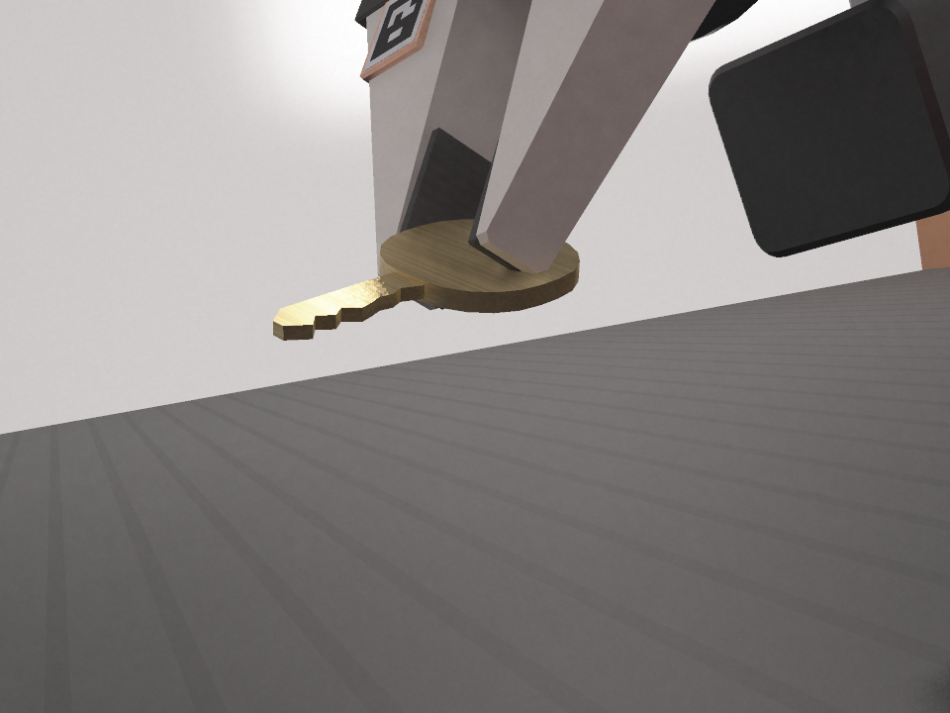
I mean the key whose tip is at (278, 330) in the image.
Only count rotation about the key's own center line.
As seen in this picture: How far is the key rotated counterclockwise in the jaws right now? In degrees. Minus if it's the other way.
-31
